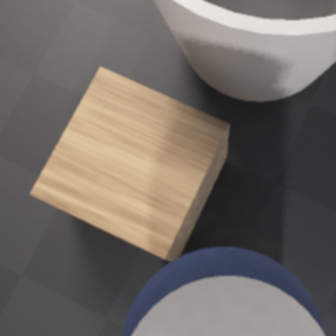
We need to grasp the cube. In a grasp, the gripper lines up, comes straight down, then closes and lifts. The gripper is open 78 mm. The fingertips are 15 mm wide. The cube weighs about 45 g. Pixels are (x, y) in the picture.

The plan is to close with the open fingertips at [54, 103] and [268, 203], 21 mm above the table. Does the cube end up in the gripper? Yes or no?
Yes
